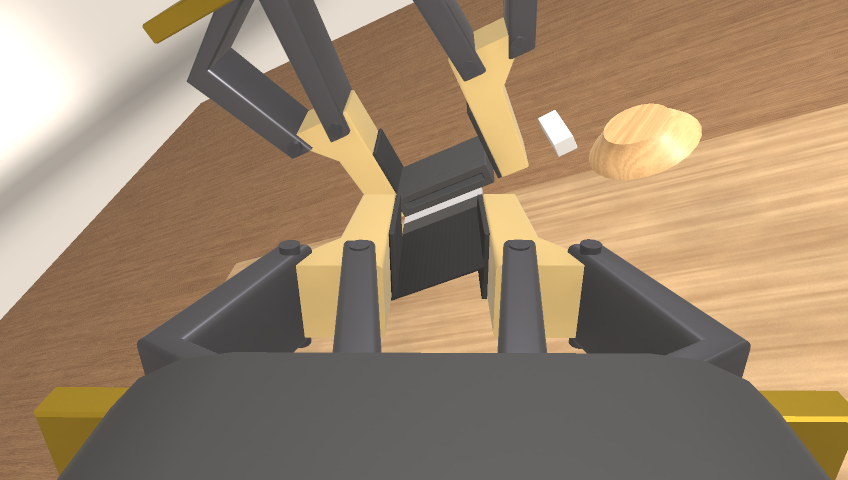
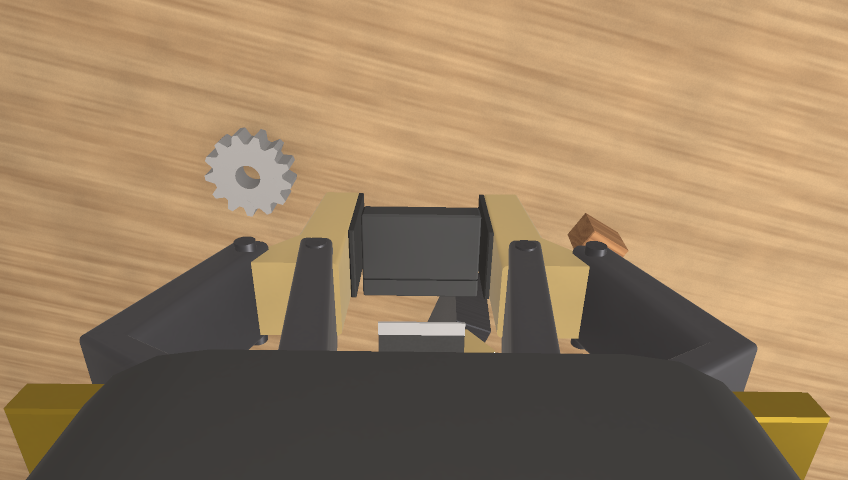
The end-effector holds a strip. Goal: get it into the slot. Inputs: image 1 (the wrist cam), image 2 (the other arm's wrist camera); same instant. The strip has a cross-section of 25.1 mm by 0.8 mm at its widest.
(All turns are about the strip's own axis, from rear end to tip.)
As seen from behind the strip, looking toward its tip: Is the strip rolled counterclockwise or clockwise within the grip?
Counterclockwise
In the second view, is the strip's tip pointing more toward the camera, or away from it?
Toward
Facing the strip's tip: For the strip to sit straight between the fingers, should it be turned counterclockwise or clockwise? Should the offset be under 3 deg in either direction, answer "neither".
Counterclockwise
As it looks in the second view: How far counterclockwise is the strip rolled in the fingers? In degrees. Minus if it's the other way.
-25
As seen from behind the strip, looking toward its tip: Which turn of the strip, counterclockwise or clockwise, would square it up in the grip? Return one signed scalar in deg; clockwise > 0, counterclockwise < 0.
25
